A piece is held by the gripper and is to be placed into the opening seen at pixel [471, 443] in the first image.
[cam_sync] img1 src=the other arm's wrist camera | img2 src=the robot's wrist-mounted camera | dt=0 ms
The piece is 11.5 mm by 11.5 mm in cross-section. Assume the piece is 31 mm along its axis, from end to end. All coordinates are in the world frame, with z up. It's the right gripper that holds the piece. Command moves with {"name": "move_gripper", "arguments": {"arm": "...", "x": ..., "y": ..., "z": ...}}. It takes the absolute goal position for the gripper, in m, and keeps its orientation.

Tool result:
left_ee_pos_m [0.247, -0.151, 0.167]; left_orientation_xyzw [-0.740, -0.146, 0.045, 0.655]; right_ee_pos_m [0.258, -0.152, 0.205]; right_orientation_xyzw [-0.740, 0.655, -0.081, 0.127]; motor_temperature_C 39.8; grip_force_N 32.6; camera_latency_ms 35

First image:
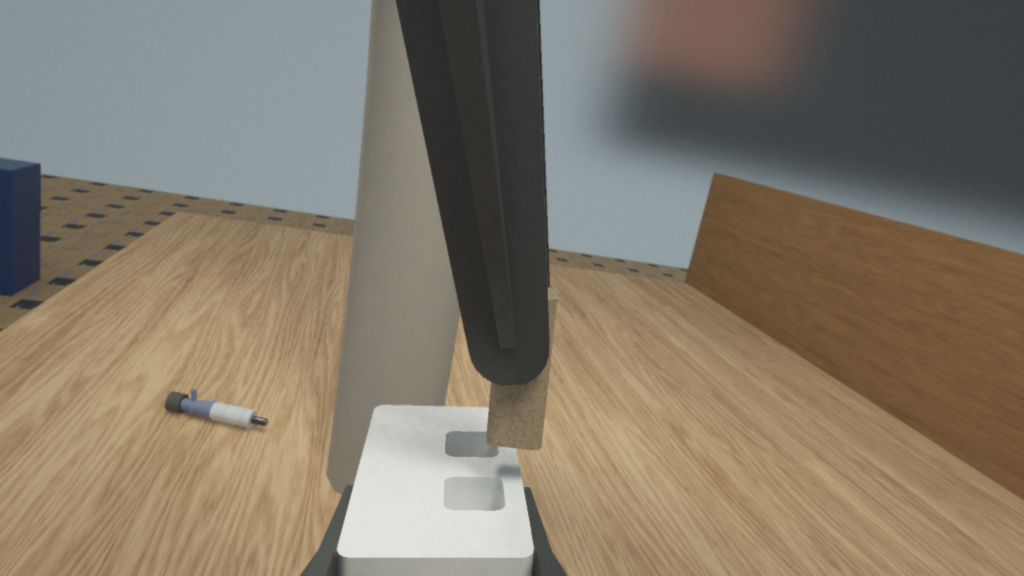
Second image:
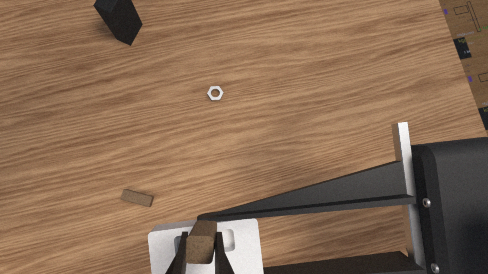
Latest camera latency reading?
35 ms
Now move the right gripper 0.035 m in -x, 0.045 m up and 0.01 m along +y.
{"name": "move_gripper", "arguments": {"arm": "right", "x": 0.223, "y": -0.142, "z": 0.250}}
